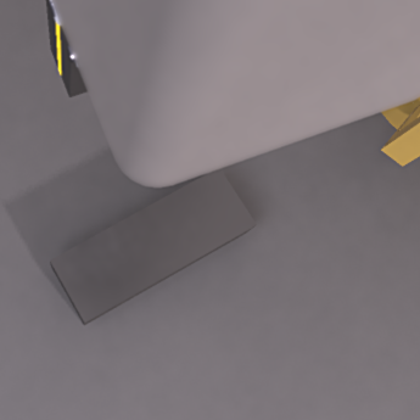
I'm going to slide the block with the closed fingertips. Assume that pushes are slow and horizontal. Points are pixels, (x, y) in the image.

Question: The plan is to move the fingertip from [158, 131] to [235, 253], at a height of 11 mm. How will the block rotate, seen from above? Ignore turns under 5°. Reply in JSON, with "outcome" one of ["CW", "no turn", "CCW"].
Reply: {"outcome": "CW"}
